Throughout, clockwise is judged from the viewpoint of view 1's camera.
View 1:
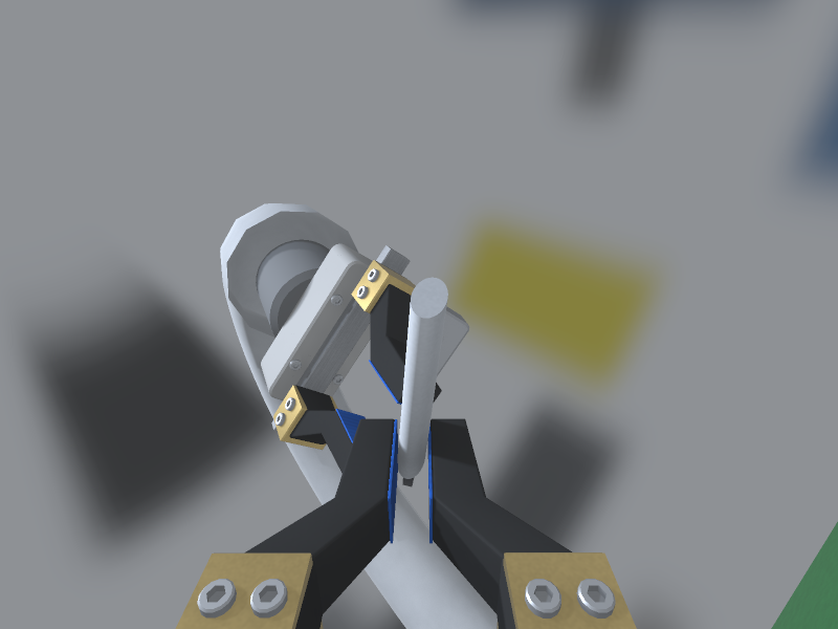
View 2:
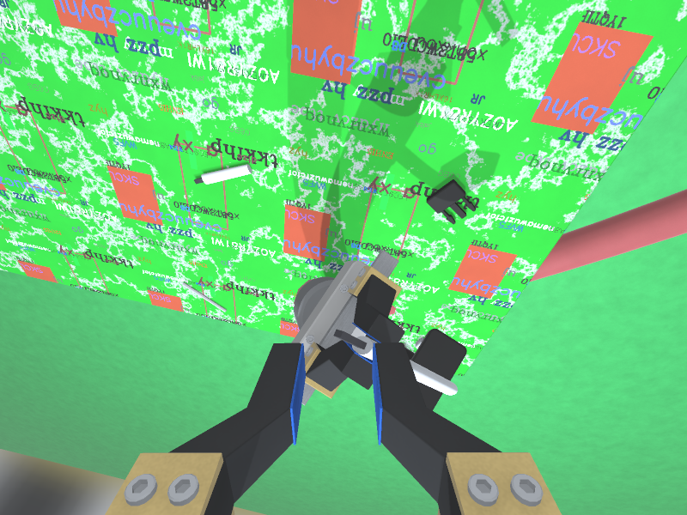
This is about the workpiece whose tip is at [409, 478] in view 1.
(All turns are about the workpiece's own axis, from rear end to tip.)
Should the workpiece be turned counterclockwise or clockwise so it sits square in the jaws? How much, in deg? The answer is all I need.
Counterclockwise, 12°

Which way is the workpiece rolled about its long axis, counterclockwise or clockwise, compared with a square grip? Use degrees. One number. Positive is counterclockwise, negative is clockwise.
-12
